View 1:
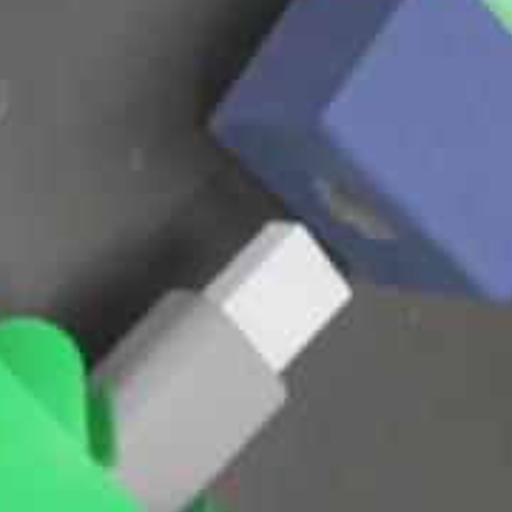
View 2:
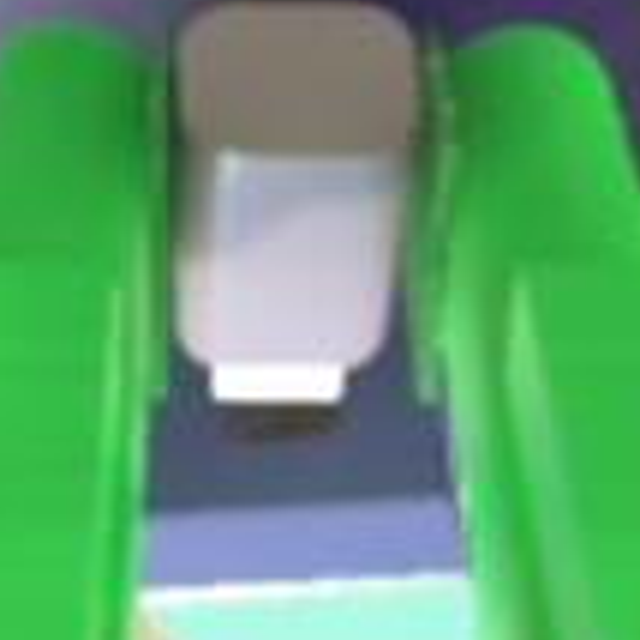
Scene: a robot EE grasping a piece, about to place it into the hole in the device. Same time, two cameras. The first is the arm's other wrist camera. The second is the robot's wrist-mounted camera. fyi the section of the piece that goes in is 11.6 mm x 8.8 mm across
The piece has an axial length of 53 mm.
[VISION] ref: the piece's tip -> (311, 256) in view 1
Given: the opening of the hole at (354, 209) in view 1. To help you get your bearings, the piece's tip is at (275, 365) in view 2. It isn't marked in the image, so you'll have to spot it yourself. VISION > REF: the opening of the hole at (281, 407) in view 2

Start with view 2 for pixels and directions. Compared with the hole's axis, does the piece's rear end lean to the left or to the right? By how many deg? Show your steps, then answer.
Tip at (275, 365)
50 mm back along its center line: (296, 100)
If it were straight, that would be at (181, 108)
The difference has a component of 110.5 px to the right
At about 13.55 px/mm, that's 110.5 / 13.55 = 8.2 mm
Its rear end leans asin(8.2 / 50) = 9° that way, so its tip points to the left
Answer: 9 degrees right
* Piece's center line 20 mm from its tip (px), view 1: (203, 370)
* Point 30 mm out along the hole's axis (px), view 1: (218, 408)
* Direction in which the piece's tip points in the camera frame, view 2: [-0.03, 0.51, 0.86]
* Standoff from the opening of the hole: 7.6 mm
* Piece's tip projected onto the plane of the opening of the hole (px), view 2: (285, 394)
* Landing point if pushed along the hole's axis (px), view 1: (345, 207)
